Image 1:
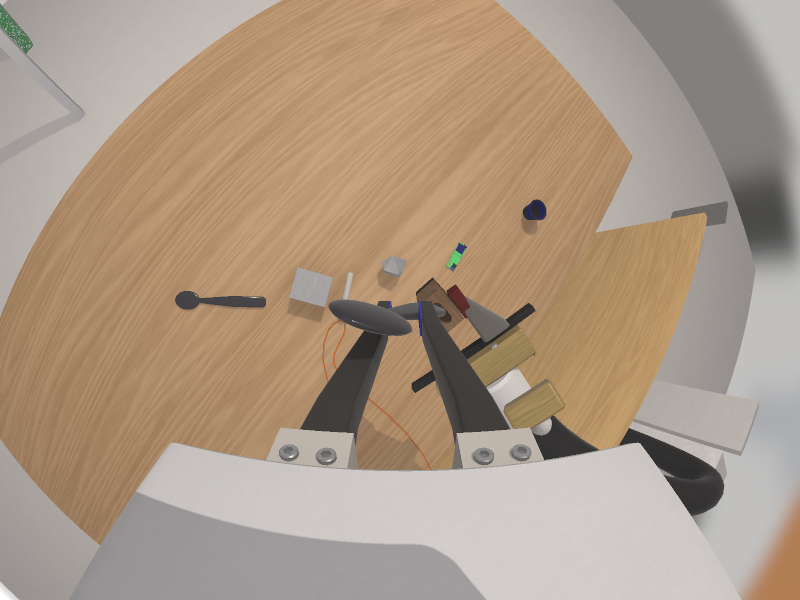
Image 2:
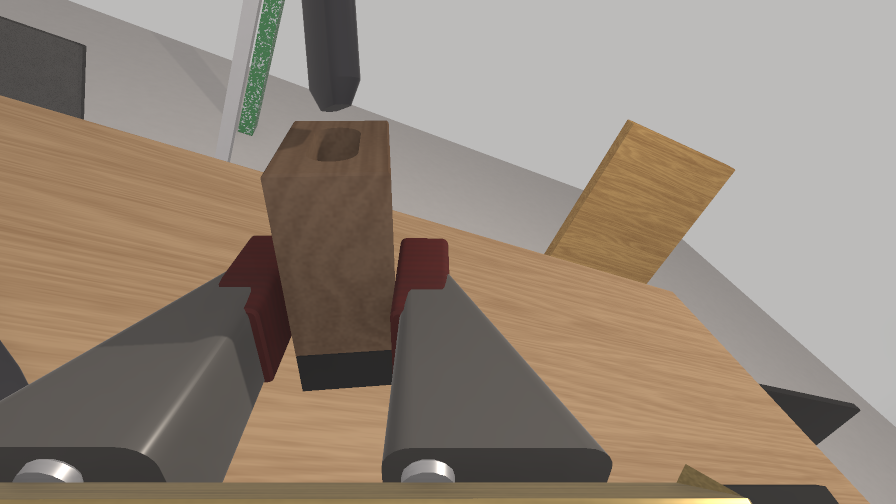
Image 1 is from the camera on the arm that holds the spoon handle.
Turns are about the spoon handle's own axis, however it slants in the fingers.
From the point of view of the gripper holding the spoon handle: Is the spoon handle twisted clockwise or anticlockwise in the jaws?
clockwise
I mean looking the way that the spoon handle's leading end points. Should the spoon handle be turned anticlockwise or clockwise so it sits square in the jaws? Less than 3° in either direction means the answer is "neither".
anticlockwise
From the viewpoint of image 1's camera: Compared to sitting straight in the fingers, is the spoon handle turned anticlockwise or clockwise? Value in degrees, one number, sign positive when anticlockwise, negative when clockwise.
-22
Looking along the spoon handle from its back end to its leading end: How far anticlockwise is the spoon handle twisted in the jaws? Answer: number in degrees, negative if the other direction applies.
-22
